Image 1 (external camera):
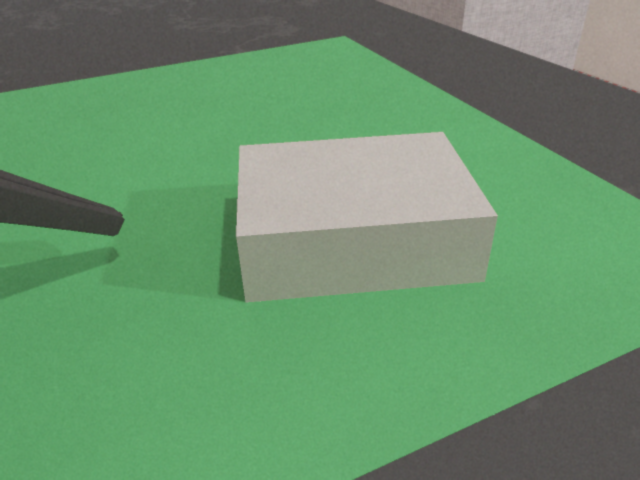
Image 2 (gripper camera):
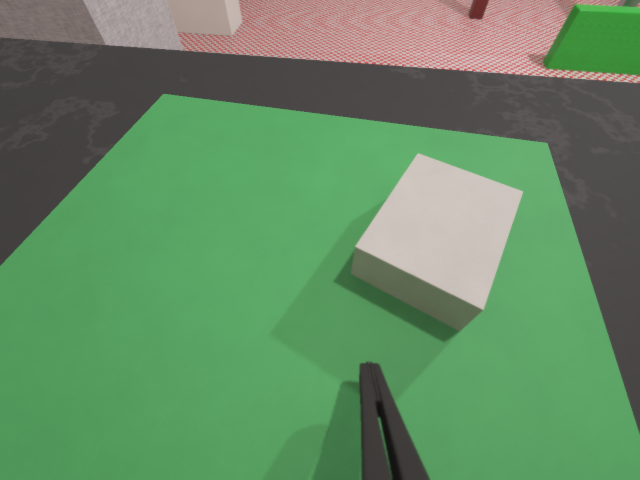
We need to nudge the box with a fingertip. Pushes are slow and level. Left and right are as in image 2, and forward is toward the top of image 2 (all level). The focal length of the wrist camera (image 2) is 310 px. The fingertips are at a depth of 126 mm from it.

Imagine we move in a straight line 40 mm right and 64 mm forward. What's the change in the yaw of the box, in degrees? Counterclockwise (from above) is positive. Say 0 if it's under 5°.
0

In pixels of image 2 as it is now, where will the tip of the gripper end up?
[433, 239]

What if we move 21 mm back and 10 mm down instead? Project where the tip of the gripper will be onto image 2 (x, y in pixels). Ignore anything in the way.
[370, 431]

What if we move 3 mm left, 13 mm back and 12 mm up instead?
[367, 398]

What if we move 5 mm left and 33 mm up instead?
[364, 344]
